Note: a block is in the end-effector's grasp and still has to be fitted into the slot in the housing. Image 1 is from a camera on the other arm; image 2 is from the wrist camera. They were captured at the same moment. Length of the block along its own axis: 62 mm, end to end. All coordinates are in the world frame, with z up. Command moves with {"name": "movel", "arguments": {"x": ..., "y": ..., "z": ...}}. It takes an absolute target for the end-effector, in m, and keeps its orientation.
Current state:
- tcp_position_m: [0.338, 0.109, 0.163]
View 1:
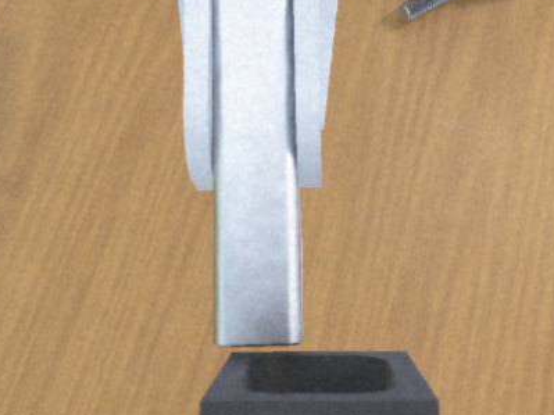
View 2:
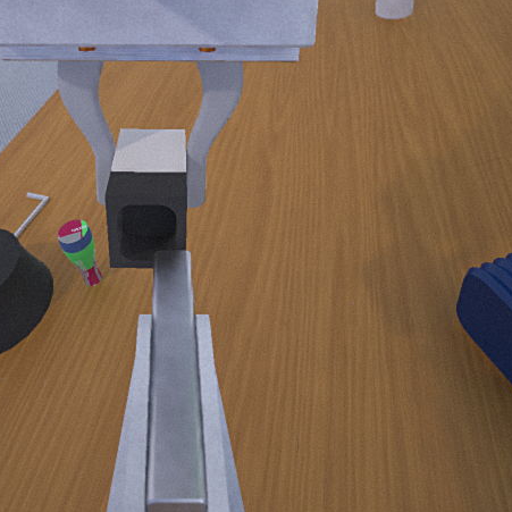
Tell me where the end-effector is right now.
[0.338, 0.109, 0.163]
